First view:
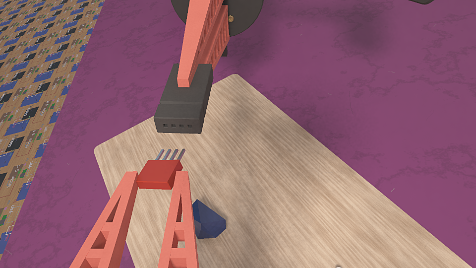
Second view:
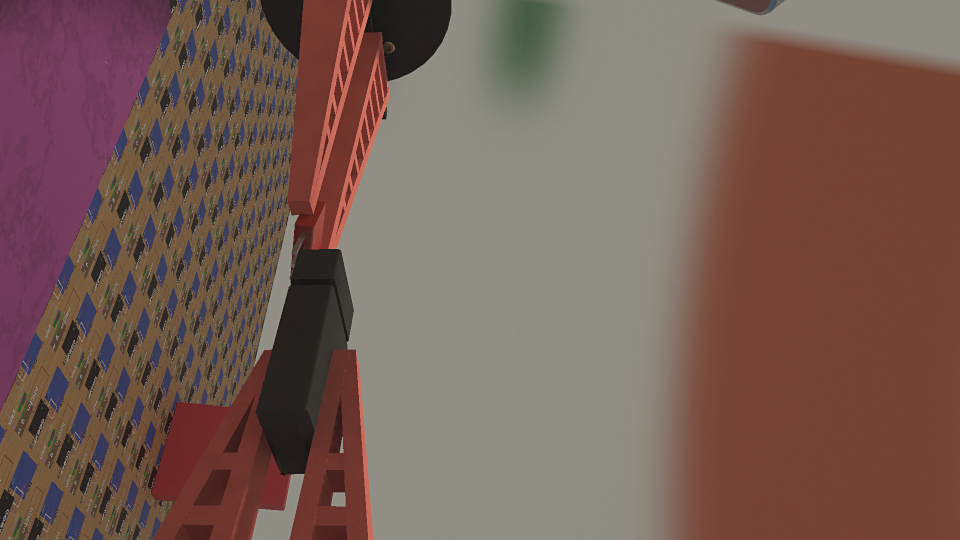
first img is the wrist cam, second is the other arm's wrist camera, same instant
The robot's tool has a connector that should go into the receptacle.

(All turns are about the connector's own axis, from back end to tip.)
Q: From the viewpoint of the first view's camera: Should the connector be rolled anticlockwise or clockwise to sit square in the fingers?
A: Clockwise
